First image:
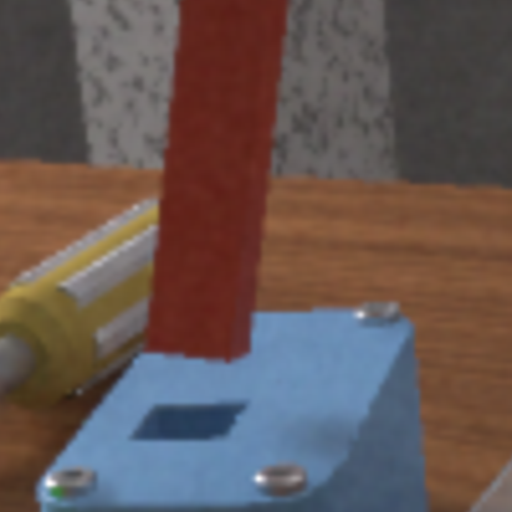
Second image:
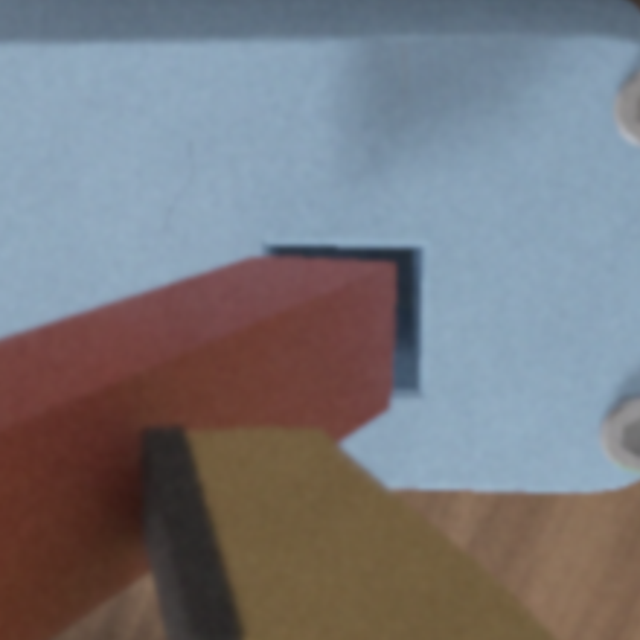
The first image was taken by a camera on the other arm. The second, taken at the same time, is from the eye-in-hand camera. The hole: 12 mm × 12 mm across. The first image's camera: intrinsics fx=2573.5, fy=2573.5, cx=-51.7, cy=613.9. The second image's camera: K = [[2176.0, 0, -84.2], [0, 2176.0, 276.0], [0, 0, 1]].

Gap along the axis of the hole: 8.5 mm
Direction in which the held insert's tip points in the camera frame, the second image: [0.43, -0.10, 0.90]
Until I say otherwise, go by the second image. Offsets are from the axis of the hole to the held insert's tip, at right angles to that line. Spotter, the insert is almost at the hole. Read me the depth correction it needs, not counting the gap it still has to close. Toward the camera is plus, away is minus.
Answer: -1.5 mm
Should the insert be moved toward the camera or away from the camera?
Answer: away from the camera
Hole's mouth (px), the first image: (189, 421)
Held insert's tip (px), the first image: (197, 353)
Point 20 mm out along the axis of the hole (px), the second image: (344, 399)
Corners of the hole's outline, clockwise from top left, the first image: (156, 406), (245, 403), (223, 437), (131, 439)
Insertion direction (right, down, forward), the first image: [0.15, 0.91, 0.39]
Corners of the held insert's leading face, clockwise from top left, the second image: (252, 255), (396, 263), (391, 408), (249, 397)
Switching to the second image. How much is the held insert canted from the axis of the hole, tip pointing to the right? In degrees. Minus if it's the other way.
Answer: 14
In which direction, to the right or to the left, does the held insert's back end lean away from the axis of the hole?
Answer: Left
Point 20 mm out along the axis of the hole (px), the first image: (172, 271)
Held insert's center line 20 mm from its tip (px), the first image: (214, 195)
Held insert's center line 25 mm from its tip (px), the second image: (222, 378)
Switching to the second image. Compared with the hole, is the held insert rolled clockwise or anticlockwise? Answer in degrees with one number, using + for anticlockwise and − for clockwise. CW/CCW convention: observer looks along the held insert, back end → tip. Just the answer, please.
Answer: 0
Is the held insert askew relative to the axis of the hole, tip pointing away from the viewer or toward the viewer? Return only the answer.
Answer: Away
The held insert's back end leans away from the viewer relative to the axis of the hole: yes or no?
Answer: No
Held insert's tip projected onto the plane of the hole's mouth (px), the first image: (204, 416)
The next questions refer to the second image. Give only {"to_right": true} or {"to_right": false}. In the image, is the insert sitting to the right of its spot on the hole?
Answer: {"to_right": false}
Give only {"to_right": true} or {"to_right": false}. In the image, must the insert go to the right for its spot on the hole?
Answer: {"to_right": true}
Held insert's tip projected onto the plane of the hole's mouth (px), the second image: (322, 300)
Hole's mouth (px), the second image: (344, 319)
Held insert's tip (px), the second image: (321, 331)
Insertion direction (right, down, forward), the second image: [0.19, -0.27, 0.95]
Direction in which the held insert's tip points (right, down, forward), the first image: [-0.09, 0.97, 0.22]
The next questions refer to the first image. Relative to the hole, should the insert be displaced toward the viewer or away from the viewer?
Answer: Toward the viewer
